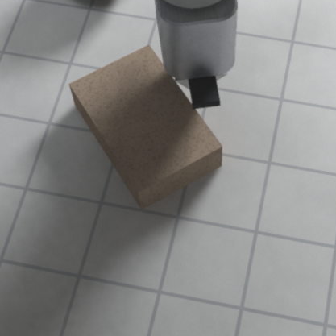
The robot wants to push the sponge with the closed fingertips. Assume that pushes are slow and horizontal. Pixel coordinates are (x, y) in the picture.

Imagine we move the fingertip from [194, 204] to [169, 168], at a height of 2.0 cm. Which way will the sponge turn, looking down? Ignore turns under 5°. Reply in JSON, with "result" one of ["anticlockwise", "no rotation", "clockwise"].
{"result": "no rotation"}
